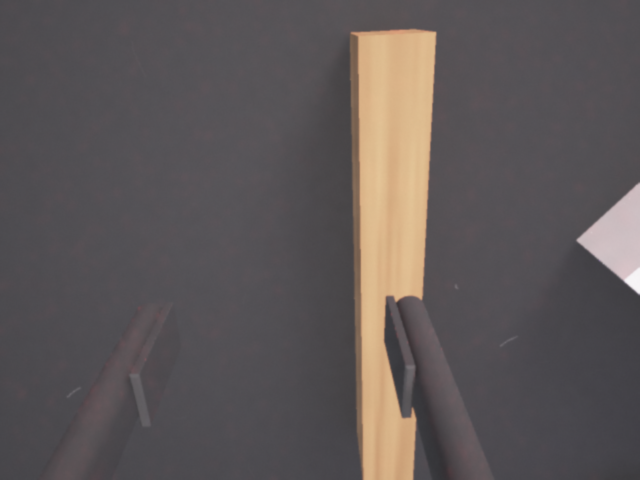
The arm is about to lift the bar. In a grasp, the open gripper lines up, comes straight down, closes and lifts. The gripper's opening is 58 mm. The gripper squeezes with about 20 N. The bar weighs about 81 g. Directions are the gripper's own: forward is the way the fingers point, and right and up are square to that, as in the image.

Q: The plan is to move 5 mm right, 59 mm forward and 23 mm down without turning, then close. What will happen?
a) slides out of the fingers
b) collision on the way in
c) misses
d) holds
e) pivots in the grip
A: b
